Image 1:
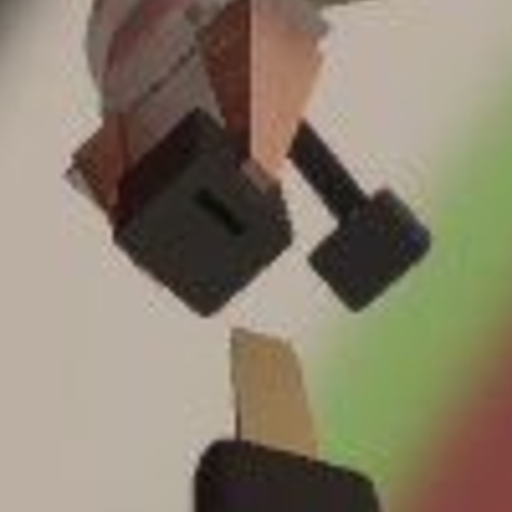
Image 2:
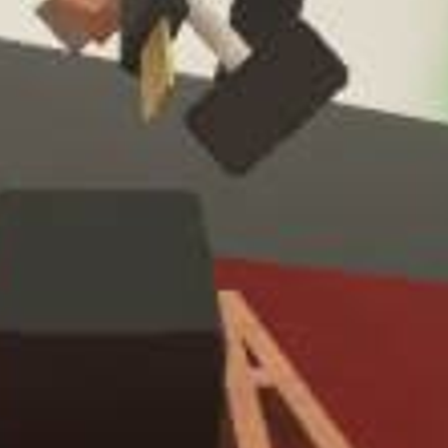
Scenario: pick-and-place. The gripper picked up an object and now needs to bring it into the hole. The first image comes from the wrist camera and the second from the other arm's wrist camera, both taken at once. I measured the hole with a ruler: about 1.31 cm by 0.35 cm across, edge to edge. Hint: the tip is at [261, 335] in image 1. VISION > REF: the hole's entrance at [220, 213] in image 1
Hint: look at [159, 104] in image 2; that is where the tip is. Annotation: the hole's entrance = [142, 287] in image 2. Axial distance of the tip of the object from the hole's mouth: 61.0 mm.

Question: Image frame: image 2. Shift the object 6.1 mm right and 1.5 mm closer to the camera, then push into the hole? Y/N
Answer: No. That move goes the wrong way. Swing the object's rear end 3° closer to the camera, pivoting on its tip. Turn it 26° clockwise, as seen from its rear end. Shift the object 6.1 mm left and 1.5 mm closer to the camera. Then push it straight in.
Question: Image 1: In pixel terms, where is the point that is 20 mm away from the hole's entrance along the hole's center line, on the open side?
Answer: [224, 254]
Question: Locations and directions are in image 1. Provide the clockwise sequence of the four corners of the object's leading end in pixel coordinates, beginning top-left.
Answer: [233, 325], [290, 342], [289, 346], [231, 329]
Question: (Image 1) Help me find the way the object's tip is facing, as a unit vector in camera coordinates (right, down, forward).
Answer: [-0.11, -0.46, 0.88]
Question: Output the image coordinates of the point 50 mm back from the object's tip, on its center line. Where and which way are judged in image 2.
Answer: [152, 26]
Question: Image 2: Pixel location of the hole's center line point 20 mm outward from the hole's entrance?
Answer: [137, 212]
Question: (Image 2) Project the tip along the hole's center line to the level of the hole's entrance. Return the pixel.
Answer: [186, 291]
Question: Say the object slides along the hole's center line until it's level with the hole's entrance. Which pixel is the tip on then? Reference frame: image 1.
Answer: [239, 191]
